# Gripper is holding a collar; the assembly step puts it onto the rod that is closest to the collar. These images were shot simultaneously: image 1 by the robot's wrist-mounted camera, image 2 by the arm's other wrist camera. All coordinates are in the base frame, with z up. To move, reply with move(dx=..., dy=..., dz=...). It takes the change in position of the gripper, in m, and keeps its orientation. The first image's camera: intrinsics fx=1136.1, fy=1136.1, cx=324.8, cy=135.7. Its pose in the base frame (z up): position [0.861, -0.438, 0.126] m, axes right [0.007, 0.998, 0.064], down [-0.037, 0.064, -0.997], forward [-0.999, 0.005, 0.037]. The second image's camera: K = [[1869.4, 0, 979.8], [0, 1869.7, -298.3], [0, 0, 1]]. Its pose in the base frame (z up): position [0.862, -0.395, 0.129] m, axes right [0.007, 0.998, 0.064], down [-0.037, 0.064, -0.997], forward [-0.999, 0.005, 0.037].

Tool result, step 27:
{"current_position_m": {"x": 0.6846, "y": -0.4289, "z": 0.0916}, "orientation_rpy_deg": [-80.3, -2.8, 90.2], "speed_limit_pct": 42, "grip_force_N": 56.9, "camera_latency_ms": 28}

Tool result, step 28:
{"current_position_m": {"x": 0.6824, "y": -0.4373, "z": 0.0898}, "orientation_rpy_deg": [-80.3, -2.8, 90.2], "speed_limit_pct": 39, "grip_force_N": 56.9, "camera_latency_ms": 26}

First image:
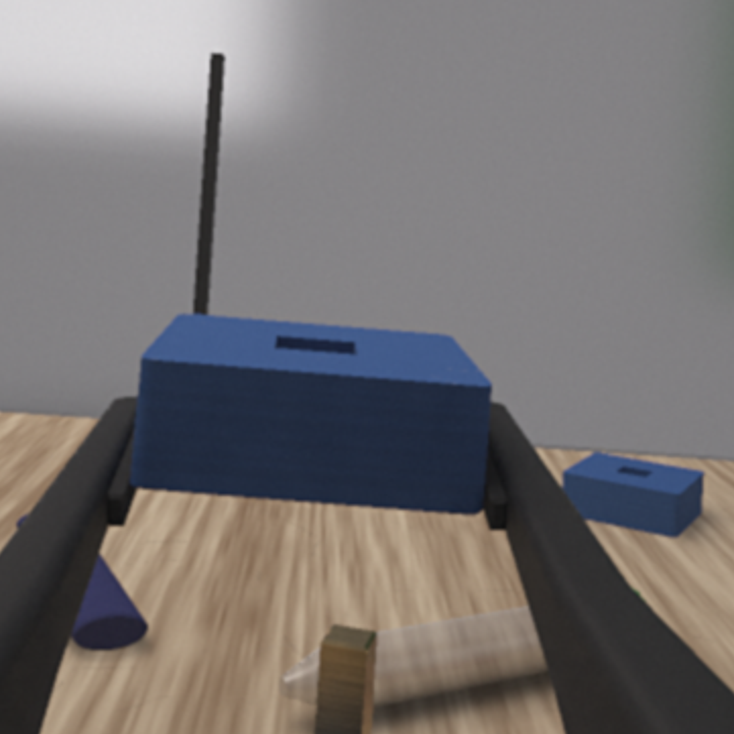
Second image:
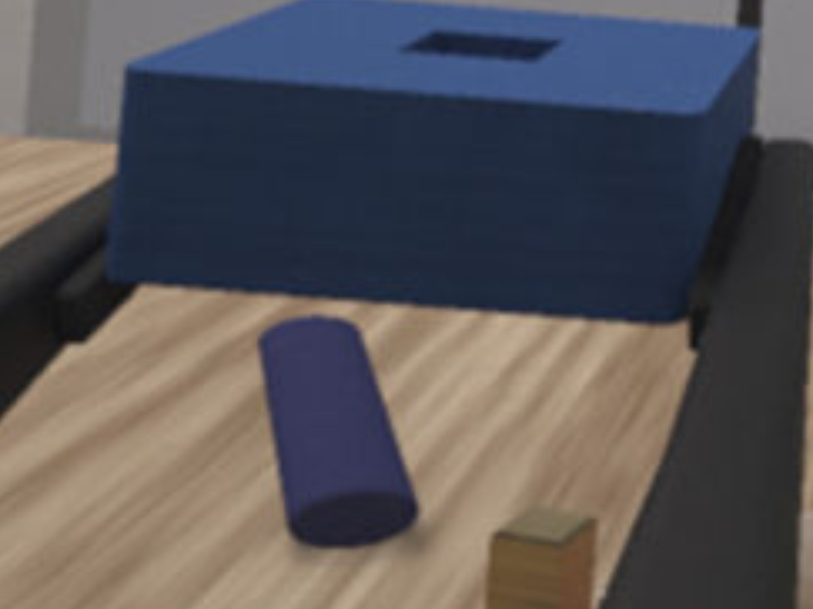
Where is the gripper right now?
{"x": 0.6824, "y": -0.4373, "z": 0.0898}
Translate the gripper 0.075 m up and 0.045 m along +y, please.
move(dx=0.0000, dy=0.0450, dz=0.0750)
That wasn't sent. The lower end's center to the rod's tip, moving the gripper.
move(dx=-0.0038, dy=0.0081, dz=-0.0268)
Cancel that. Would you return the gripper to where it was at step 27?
move(dx=0.0022, dy=0.0084, dz=0.0018)
